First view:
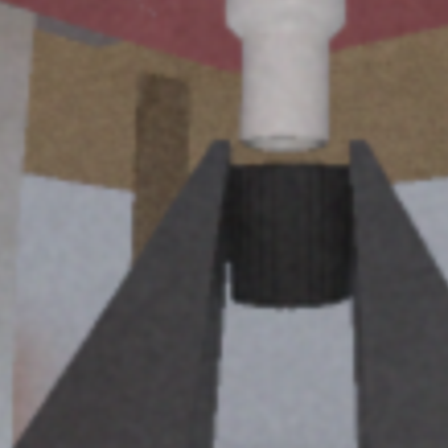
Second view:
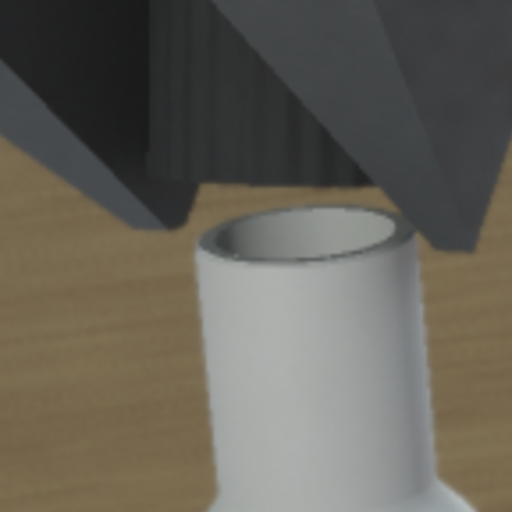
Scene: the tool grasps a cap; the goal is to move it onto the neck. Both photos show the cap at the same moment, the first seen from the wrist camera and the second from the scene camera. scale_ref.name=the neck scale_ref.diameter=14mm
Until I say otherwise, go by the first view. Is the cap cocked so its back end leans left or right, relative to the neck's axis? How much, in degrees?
Right, 0.7 degrees
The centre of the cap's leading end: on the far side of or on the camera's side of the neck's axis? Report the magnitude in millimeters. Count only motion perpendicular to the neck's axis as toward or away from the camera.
Far side, 1.5 mm
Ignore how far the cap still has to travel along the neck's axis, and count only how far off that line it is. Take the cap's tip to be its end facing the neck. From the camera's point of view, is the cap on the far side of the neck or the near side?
The far side
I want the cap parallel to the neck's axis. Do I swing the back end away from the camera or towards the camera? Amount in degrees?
Towards, 12.3 degrees
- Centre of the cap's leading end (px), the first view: (289, 166)
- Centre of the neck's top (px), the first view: (284, 144)
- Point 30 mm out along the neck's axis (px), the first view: (283, 332)
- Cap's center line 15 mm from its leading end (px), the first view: (289, 258)
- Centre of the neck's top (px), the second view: (305, 233)
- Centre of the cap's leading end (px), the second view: (302, 176)
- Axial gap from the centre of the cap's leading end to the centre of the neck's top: 3.3 mm
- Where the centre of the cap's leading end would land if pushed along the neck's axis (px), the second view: (306, 226)
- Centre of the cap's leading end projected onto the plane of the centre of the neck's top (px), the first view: (289, 146)
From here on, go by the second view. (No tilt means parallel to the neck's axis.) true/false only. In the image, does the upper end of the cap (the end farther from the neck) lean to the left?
false
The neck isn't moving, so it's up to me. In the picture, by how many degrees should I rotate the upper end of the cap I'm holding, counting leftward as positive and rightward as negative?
5.8°
